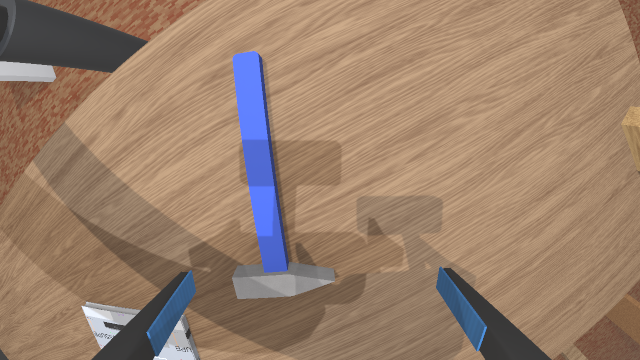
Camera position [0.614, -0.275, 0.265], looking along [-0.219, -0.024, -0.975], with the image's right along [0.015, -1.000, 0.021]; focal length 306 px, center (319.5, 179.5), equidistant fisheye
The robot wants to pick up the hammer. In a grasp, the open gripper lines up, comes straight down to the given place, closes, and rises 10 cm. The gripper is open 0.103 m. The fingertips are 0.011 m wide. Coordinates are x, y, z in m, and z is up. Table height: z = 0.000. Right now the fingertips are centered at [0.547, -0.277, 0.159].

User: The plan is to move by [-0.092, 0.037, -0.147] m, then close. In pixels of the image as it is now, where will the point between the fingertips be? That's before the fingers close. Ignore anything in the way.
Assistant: [275, 283]

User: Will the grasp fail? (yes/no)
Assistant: yes
